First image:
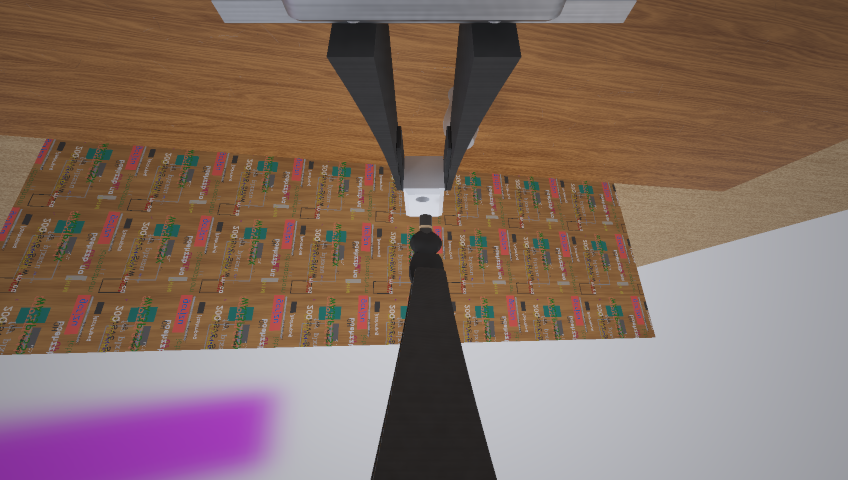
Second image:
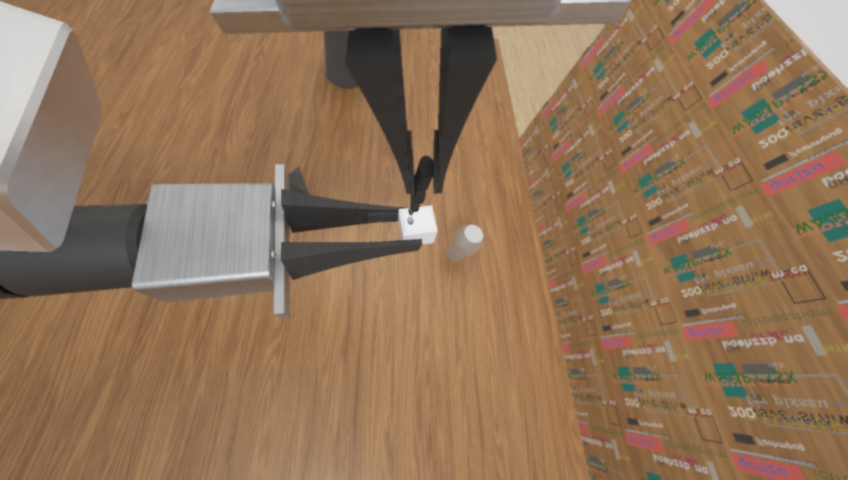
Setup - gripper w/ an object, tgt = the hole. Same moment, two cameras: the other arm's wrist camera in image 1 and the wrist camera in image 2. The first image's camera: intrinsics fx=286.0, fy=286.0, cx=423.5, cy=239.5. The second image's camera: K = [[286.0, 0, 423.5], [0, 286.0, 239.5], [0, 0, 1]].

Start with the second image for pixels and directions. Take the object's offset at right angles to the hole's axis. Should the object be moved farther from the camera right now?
No
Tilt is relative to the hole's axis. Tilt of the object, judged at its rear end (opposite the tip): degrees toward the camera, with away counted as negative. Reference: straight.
-2°
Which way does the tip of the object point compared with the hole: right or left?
Left
